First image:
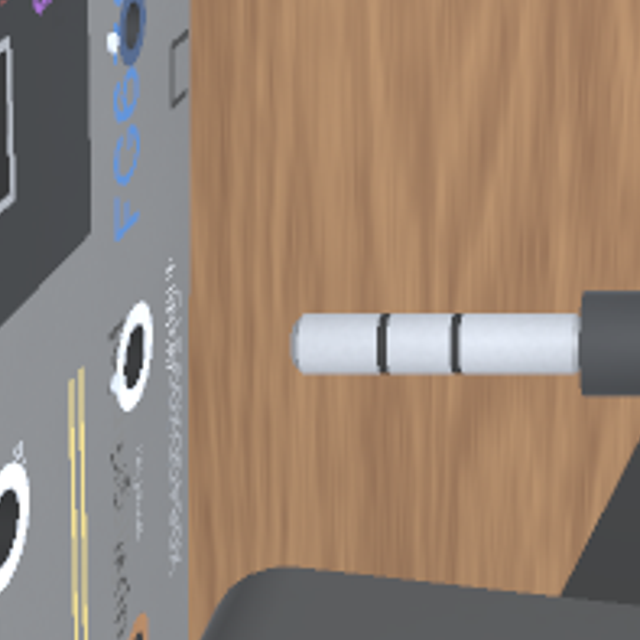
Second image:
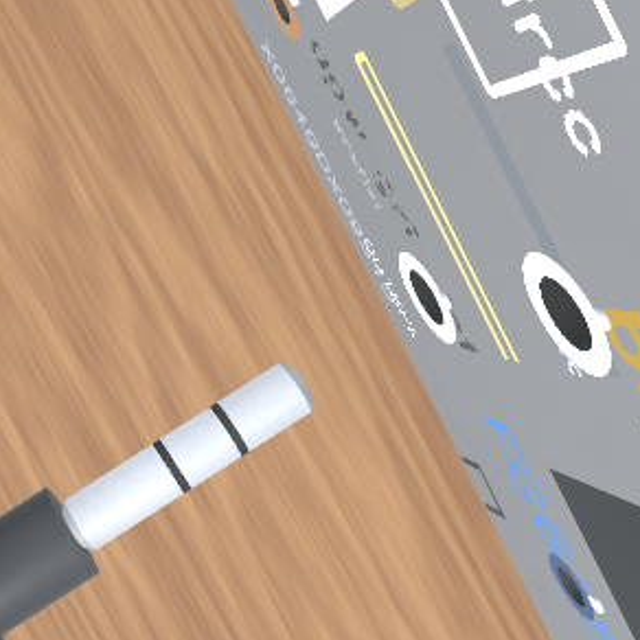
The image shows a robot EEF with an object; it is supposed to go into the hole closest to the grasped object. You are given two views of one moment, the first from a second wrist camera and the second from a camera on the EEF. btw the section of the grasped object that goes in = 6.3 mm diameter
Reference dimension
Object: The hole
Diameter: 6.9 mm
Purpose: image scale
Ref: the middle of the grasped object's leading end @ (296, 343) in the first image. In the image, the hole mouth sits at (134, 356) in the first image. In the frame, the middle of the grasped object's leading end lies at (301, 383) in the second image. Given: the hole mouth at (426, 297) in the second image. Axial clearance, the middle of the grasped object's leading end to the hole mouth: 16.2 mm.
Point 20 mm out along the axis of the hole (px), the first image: (329, 374)
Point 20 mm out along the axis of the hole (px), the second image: (262, 379)
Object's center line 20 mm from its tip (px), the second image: (148, 480)
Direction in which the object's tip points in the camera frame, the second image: [0.84, -0.54, 0.01]
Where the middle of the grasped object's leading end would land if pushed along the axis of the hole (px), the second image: (432, 317)
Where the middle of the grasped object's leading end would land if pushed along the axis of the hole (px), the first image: (138, 328)

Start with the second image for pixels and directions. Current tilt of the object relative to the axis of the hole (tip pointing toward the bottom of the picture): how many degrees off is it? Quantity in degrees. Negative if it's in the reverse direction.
-6

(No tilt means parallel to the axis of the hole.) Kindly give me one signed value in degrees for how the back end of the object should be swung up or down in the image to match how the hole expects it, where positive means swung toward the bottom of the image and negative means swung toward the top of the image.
-6°
